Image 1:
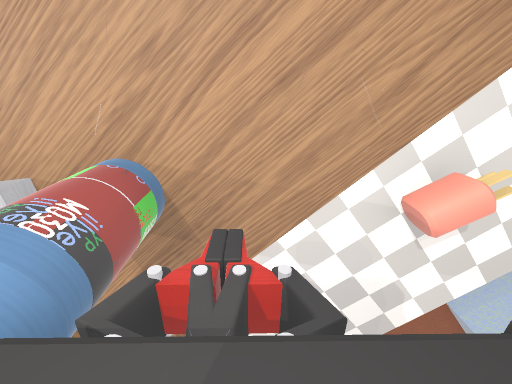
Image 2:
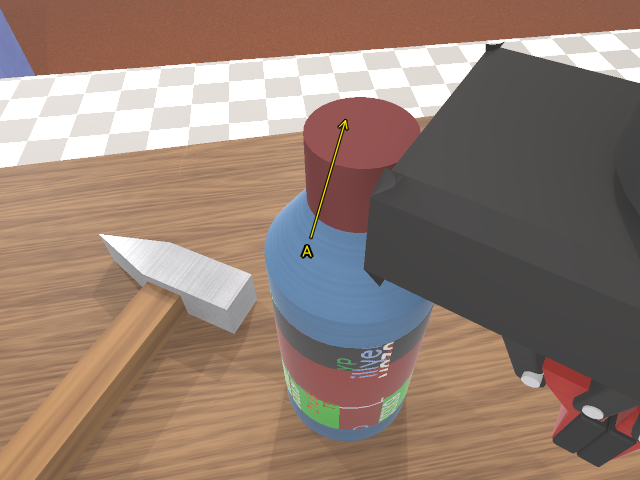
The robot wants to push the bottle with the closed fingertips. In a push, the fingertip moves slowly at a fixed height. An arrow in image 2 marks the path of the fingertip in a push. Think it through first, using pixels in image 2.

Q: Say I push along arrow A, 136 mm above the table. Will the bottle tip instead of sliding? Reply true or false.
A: Center of mass: (350, 313)
Path: (310, 237) to (345, 120)
The push is 136 mm up, and the edge of the base is 28 mm past the center of mass.
Tipping takes table friction over about 0.2, and most tables have more.
Answer: true
